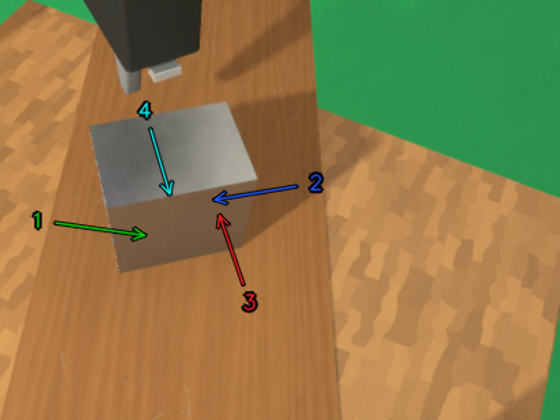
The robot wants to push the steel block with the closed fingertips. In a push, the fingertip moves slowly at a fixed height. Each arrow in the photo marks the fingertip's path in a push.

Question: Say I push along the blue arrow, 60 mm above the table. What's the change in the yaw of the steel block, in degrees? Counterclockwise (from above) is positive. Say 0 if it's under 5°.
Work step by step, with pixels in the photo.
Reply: The push goes from (296, 186) to (215, 199).
In the photo, it goes mostly left.
The center of mass is at (170, 191). Projected to the push's height, it's at (170, 172).
The push's line passes below the center of mass.
Pushing left, below the center of mass, turns it clockwise.
Answer: -14
